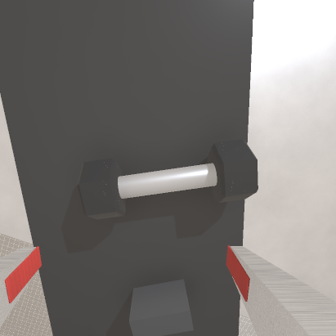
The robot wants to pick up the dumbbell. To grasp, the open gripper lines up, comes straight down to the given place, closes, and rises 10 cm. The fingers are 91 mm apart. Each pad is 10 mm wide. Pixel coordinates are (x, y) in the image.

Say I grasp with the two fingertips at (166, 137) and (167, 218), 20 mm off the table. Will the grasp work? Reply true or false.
true
